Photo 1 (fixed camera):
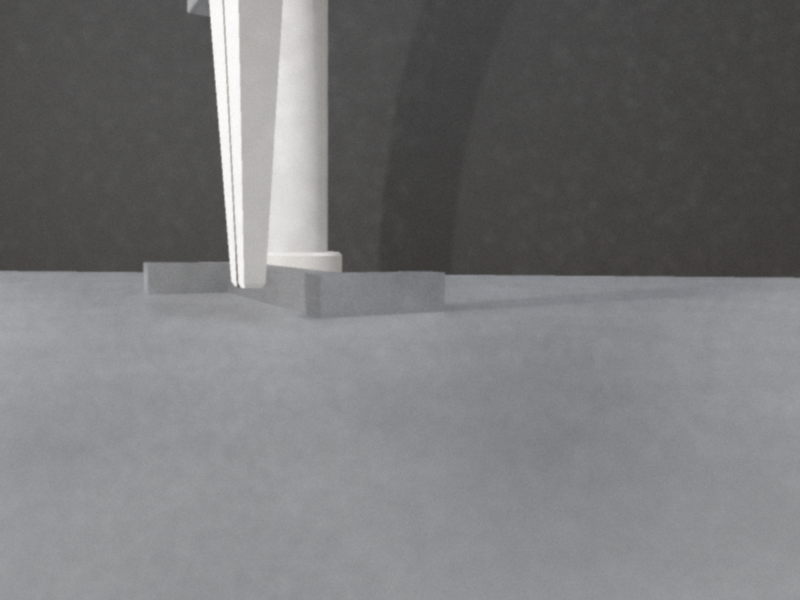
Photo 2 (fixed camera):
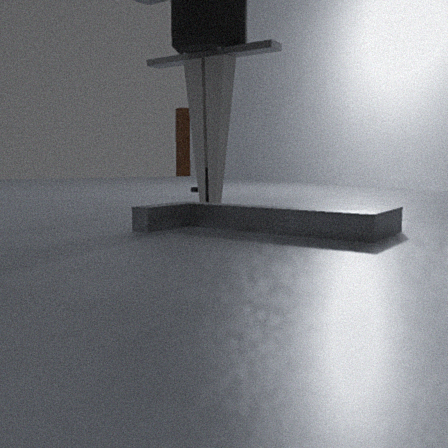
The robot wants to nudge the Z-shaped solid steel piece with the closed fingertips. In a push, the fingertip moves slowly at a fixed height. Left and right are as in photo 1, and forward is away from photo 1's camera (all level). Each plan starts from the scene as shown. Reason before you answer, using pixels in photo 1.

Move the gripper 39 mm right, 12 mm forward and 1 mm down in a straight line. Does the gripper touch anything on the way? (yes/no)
Path of the gripper's tip: (248, 286) to (350, 288)
Height above the table: 13 mm to 12 mm
After 26 mm, a finger hits the Z-shaped solid steel piece at (315, 274).
Answer: yes

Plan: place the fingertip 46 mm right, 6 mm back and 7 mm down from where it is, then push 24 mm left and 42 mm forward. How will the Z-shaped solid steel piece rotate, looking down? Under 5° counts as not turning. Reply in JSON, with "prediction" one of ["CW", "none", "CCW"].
Center of mass: (275, 284)
Path: (364, 306) to (316, 296)
The line of the push goes through the center of mass.
That leaves almost no lever to turn it.
Answer: {"prediction": "none"}
